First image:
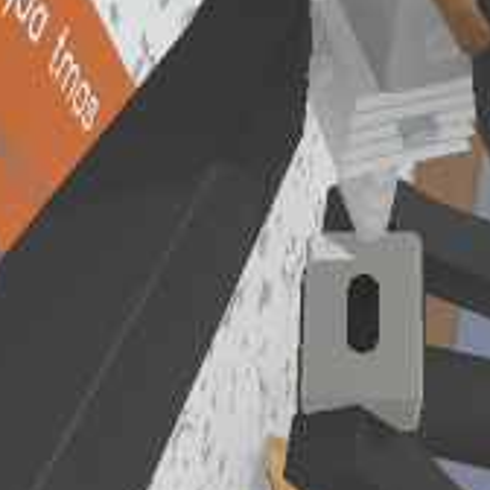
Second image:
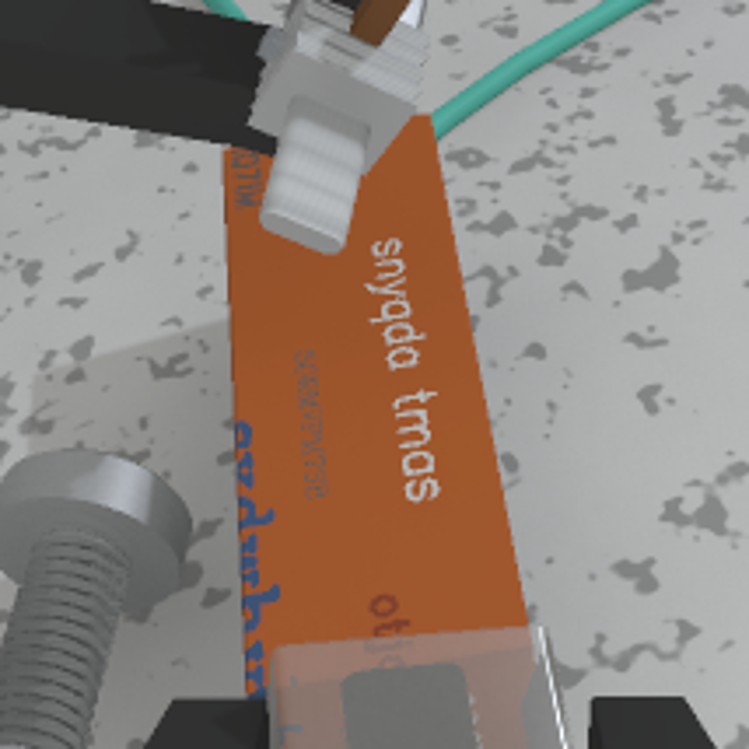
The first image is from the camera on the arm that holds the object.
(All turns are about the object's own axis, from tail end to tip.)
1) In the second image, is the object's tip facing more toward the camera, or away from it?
toward
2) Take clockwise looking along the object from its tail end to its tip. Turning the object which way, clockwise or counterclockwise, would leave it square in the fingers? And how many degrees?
clockwise, 20.6°
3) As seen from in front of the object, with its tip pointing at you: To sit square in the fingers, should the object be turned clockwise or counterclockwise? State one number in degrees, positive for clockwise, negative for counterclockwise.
-20.6
